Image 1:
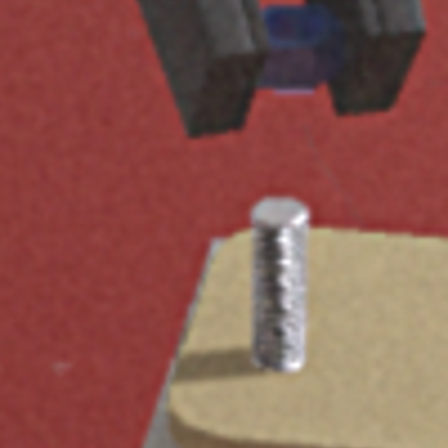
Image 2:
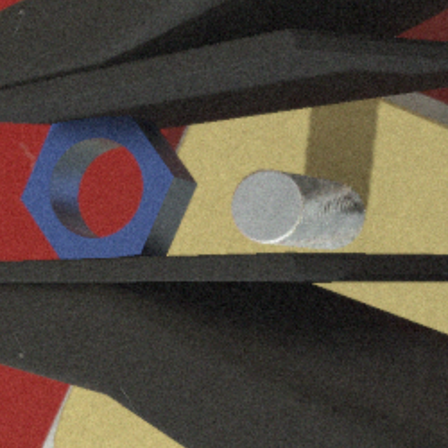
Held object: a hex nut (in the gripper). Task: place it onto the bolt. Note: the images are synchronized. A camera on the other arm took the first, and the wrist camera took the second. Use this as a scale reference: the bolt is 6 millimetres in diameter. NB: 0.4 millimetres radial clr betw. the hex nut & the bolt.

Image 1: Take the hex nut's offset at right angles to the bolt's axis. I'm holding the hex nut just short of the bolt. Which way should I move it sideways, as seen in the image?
Left.
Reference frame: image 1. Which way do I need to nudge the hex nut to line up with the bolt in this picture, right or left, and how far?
Left, 1.2 mm
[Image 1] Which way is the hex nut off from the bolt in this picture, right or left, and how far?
Right, 1.2 mm
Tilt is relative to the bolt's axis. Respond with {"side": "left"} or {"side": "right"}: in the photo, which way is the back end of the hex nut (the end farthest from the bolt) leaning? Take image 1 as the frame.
{"side": "left"}
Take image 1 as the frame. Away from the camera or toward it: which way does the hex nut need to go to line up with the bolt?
away
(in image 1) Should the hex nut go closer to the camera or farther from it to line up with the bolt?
Farther
